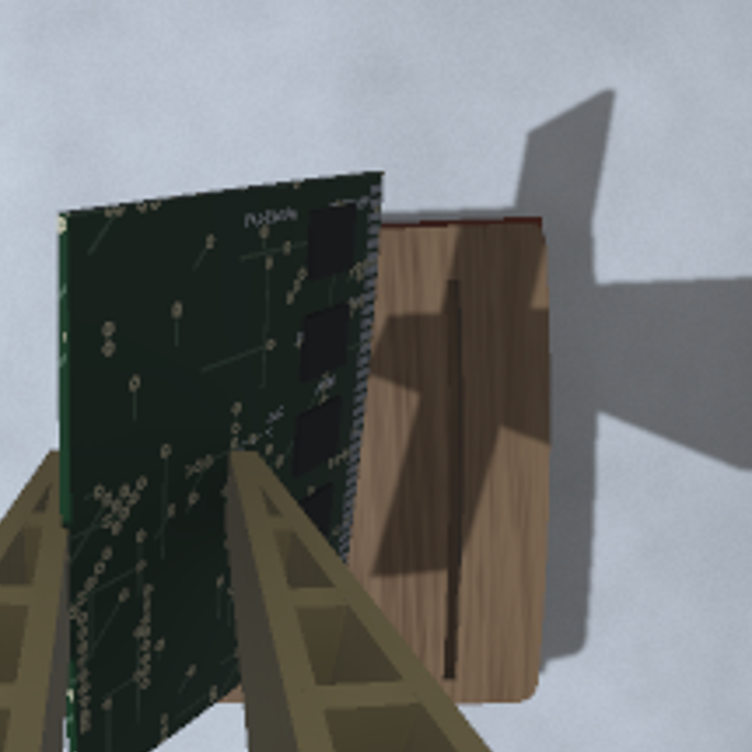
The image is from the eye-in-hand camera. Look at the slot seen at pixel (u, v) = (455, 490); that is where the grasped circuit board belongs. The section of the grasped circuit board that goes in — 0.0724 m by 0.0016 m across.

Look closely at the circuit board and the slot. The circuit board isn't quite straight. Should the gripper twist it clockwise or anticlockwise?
anticlockwise
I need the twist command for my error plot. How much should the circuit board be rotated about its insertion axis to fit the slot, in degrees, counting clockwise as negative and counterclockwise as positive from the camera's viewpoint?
10°
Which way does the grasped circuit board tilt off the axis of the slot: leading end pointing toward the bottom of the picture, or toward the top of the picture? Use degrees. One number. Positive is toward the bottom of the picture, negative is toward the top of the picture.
-9
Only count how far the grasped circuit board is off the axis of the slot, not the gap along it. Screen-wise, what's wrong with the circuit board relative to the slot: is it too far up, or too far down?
It's too far up on the screen.
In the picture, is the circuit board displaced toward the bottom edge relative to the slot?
No
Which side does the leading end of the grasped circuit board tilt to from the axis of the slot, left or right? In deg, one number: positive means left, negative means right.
-27
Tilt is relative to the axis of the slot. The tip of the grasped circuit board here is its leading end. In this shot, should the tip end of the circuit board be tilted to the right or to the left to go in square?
It should be tilted to the left.
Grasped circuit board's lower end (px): [361, 403]
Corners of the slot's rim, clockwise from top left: [445, 284], [459, 283], [456, 677], [443, 677]
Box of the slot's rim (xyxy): [443, 283, 459, 677]
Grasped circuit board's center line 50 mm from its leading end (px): [150, 517]
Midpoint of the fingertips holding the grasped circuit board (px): [153, 481]
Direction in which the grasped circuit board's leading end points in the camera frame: [0.66, -0.17, 0.73]
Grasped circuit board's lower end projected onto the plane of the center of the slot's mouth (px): [362, 391]
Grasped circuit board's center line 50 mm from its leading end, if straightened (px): [354, 472]
